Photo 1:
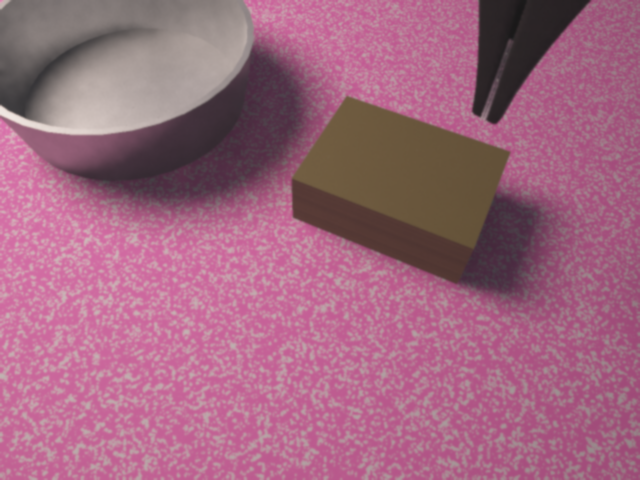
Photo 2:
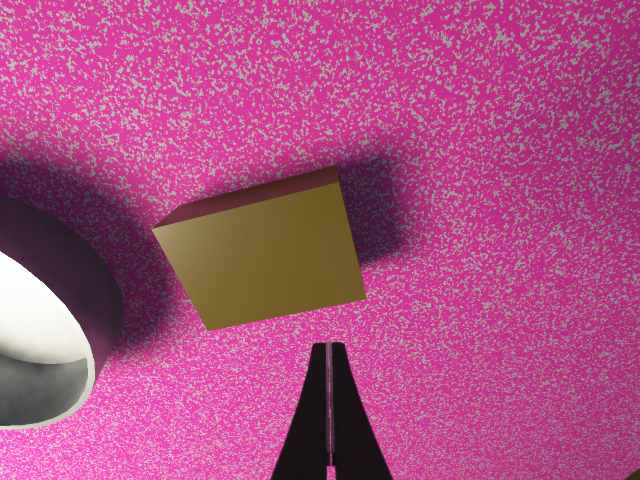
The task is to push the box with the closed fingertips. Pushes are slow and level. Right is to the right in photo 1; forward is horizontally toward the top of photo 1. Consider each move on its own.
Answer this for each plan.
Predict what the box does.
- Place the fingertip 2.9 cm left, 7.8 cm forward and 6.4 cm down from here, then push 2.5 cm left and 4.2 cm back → It slides, and turns counterclockwise by about 30° (seen from above).
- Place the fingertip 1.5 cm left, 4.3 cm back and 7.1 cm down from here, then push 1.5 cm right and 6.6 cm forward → It slides, and turns counterclockwise by about 35° (seen from above).
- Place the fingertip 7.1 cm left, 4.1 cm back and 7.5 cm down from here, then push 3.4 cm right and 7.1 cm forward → It slides, and turns clockwise by about 35° (seen from above).
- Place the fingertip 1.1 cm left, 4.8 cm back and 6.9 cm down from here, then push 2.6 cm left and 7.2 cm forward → It slides, and turns clockwise by about 15° (seen from above).
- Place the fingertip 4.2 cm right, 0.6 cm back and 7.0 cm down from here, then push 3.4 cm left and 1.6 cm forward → It slides along with almost no turn.
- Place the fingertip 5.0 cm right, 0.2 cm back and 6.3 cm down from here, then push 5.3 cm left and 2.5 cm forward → It slides, and turns counterclockwise by about 10° (seen from above).
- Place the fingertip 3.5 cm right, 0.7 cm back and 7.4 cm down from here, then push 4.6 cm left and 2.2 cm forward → It slides along with almost no turn.
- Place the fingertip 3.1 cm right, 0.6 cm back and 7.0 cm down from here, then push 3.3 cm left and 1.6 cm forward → It slides along with almost no turn.
